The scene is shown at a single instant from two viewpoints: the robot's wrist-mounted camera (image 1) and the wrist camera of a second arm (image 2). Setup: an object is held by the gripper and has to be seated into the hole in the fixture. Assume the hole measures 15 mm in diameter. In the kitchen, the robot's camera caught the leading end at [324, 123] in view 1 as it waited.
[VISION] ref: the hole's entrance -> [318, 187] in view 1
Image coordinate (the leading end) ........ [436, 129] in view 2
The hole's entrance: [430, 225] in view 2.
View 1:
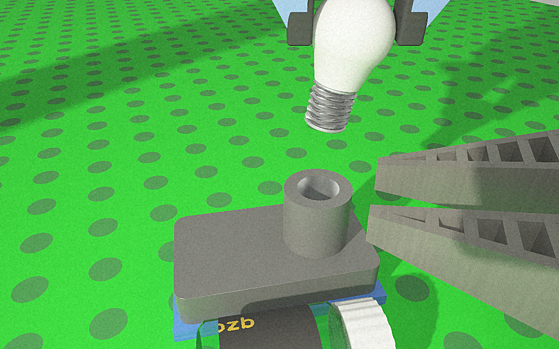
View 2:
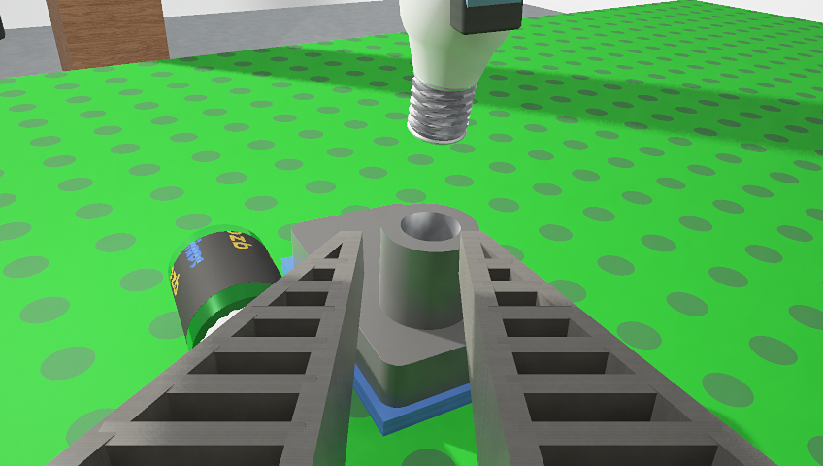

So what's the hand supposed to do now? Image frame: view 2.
Swing the object's back end 4.9° left and 10.8° away from the camera, pivoting on its leading end. Move the object 1 mm away from the camera. Then slide it straight in.
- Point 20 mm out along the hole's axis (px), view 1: [321, 138]
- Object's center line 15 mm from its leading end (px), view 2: [447, 68]
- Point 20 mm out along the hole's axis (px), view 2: [436, 150]
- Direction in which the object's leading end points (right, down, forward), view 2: [-0.13, 0.74, 0.66]
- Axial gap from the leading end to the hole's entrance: 26 mm
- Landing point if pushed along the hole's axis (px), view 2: [428, 227]
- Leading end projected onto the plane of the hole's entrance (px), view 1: [319, 188]
